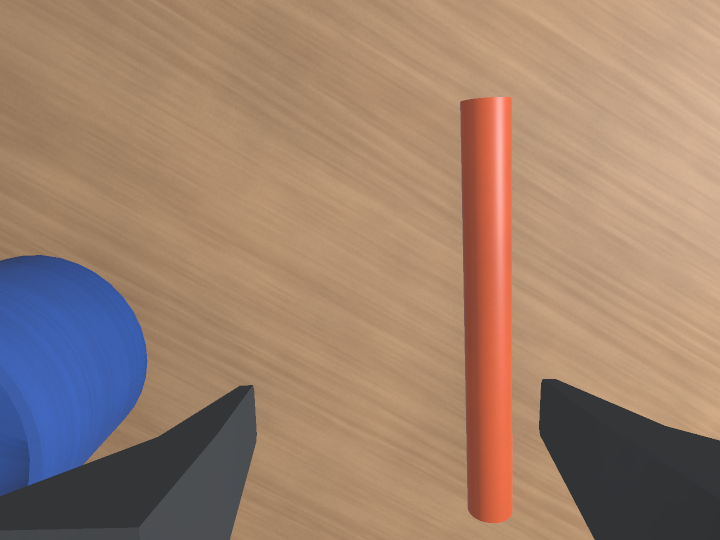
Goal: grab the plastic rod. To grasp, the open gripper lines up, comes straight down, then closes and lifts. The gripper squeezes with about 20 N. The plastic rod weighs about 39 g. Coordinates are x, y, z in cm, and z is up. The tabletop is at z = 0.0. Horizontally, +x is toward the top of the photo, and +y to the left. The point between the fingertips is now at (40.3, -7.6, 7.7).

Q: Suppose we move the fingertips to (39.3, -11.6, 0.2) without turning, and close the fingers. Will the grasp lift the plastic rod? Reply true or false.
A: true
